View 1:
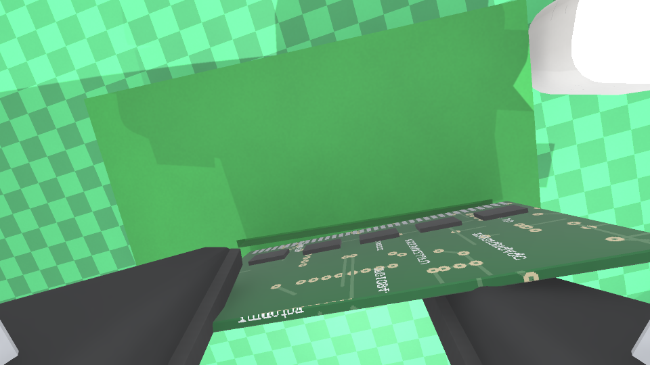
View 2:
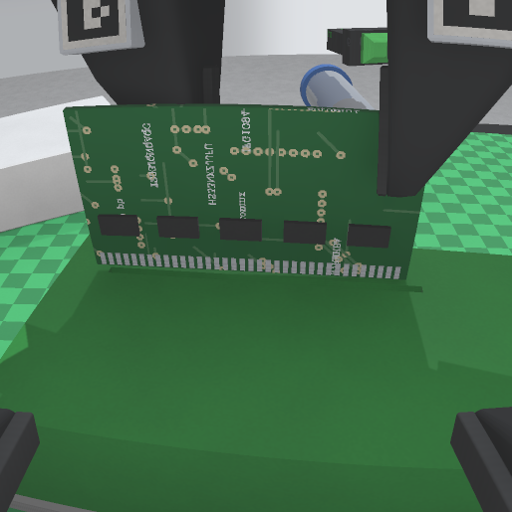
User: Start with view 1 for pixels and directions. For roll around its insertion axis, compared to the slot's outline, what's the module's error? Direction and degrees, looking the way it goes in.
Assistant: Counterclockwise 3°
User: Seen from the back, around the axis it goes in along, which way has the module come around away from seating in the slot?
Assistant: Counterclockwise
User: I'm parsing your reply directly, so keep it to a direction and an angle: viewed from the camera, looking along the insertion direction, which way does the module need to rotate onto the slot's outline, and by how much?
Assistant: clockwise 3°
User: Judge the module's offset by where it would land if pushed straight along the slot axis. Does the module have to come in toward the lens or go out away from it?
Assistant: in
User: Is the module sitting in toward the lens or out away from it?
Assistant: out
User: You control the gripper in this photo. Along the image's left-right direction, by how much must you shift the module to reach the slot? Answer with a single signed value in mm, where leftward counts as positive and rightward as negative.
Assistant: +3.2 mm
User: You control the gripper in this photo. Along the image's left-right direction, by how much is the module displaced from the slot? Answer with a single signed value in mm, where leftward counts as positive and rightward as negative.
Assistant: -3.2 mm
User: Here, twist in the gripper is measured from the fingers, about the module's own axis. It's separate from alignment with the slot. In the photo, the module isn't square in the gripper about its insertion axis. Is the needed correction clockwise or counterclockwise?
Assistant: Clockwise
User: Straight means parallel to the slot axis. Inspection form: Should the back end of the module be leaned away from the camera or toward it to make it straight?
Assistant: The back end should be leaned 7° away from the camera.
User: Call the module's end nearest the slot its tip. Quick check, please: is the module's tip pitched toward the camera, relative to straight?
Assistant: No
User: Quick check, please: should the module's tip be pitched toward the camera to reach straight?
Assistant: Yes
